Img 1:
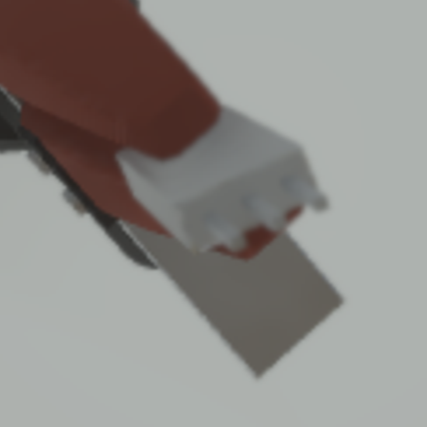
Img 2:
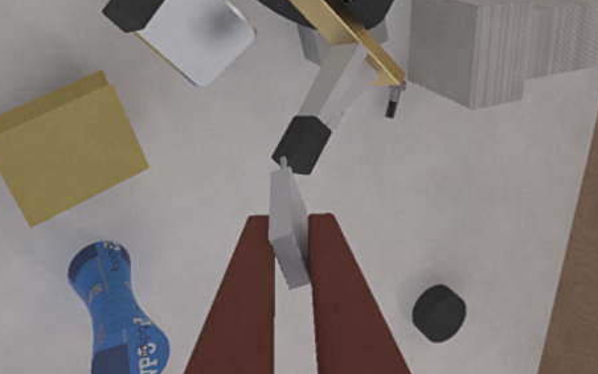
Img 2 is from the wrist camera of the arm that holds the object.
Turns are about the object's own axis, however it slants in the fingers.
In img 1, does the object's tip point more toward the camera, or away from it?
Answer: Toward

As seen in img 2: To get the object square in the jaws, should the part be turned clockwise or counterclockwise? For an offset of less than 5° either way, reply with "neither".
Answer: Clockwise
